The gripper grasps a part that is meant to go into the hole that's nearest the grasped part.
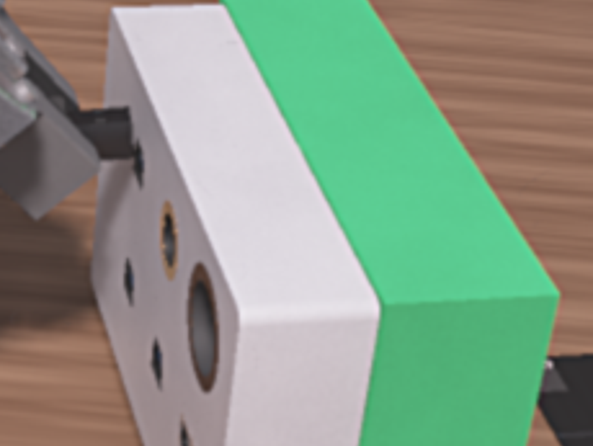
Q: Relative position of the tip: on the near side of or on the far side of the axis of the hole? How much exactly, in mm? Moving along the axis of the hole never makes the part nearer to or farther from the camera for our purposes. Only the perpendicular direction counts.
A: Unclear from this view: probably between 7.0 mm to the near side and 4.0 mm to the far side. I'd look again from closer, or from another side.
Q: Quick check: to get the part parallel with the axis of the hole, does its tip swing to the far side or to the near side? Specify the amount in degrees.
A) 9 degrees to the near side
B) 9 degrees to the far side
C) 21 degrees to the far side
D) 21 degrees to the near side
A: B
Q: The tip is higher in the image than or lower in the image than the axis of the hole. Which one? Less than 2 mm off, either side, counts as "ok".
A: higher
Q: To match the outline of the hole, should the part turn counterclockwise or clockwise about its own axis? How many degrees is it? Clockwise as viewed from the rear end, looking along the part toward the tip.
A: Unclear from this view: probably between 25 degrees clockwise and 4 degrees counterclockwise. I'd look again from closer, or from another side.
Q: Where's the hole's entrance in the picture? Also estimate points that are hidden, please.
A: (138, 163)
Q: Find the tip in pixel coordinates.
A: (131, 130)
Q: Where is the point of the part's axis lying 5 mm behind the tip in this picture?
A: (104, 132)
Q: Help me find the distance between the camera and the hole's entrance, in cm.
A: 37.4 cm
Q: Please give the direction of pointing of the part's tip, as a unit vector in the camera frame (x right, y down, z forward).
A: [1.00, -0.08, 0.00]
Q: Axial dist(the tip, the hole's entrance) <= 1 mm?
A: yes
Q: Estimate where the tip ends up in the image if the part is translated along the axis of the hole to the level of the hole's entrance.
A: (136, 130)
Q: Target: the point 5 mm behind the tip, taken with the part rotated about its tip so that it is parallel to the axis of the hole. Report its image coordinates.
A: (104, 131)
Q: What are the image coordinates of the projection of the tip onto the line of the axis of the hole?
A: (133, 163)
